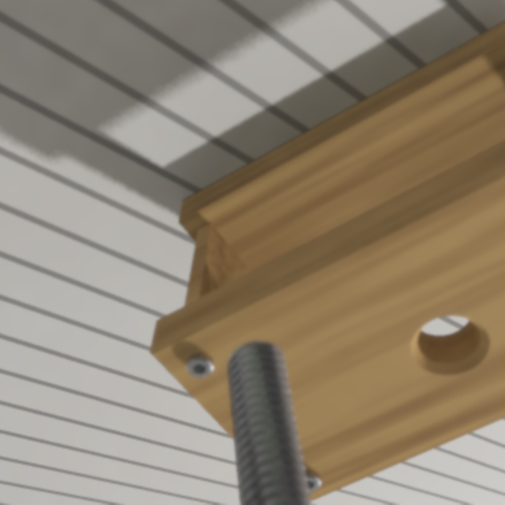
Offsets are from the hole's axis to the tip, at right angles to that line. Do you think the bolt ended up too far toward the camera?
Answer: Yes

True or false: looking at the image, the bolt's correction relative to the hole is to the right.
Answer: True

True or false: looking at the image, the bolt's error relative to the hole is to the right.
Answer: False

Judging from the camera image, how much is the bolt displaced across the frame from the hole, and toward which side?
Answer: 27.4 mm toward the left

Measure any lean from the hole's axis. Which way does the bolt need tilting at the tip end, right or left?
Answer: Right

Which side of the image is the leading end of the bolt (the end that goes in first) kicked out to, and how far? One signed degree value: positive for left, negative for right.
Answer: 9°

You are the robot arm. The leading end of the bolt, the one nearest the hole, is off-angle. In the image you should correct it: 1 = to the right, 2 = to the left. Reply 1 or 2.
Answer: 1
